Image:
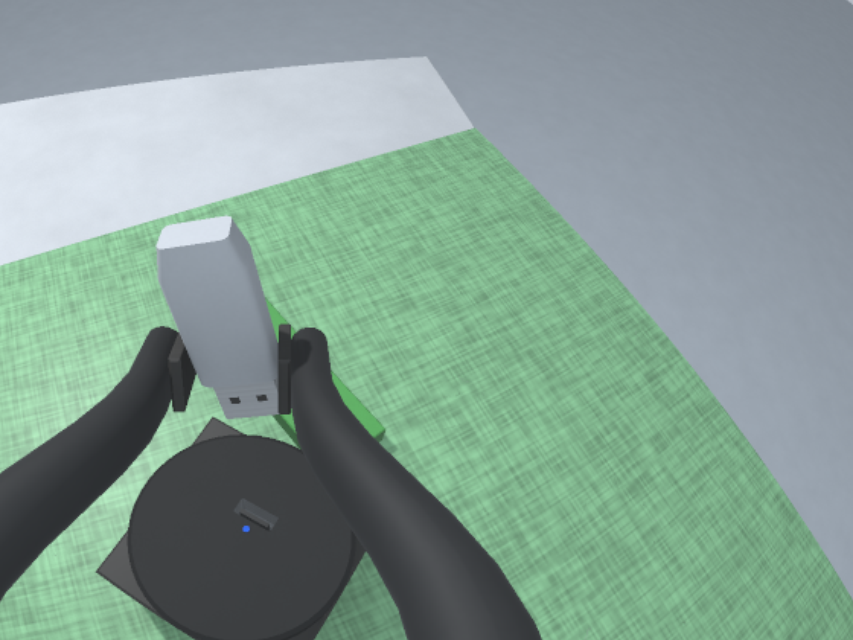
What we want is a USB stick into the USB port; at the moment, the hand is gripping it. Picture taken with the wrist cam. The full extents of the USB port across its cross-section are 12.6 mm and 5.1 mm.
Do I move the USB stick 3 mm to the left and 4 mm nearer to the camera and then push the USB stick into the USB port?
No. Tilt the USB stick's top 8.9° to the right and 15.9° nearer to the camera, pivoting on its tip. Turn it 30.0° clockwise, as seen from its top. Then make that move, and push it straight in.

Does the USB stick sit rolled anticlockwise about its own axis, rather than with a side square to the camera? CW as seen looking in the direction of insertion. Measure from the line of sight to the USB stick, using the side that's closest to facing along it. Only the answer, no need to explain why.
no

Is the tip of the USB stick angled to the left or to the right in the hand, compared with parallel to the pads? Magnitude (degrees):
10.9° right

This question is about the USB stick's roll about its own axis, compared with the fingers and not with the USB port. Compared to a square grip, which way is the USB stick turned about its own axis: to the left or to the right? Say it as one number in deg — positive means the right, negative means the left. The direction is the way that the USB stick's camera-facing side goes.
-1.3
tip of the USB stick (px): (255, 408)
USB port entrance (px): (255, 514)
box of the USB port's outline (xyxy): [233, 497, 278, 531]
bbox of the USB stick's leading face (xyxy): [226, 397, 285, 420]
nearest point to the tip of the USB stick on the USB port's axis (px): (240, 427)
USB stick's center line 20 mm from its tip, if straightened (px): (251, 359)
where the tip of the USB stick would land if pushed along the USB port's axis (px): (265, 501)
